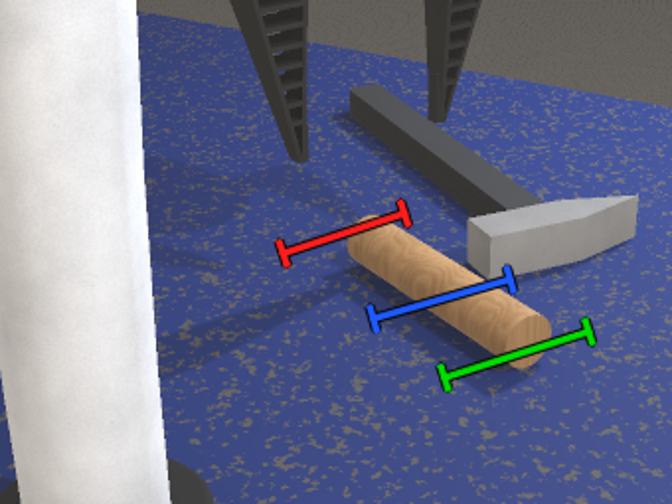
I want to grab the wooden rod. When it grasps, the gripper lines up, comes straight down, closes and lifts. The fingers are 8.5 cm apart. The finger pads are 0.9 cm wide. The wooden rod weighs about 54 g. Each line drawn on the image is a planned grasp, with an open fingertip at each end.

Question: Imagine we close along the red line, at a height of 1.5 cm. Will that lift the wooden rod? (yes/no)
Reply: no
